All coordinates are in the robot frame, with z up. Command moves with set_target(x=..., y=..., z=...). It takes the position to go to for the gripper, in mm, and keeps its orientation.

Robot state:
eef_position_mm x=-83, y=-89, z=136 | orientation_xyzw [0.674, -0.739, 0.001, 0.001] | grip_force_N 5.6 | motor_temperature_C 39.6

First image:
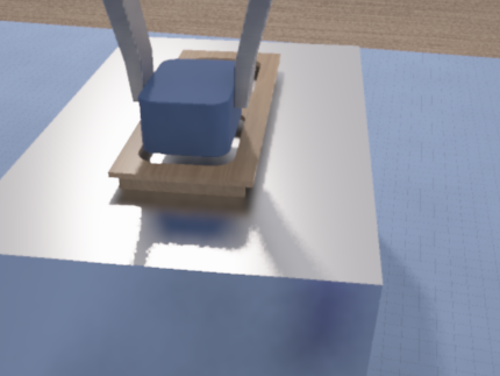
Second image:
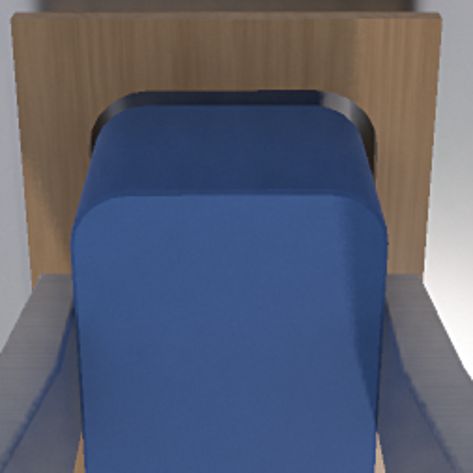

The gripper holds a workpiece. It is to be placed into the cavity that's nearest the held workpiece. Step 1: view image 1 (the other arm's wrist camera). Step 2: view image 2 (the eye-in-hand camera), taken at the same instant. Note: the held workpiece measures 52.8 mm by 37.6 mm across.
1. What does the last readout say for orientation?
[0.674, -0.739, 0.001, 0.001]
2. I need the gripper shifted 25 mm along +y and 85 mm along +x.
set_target(x=2, y=-64, z=136)
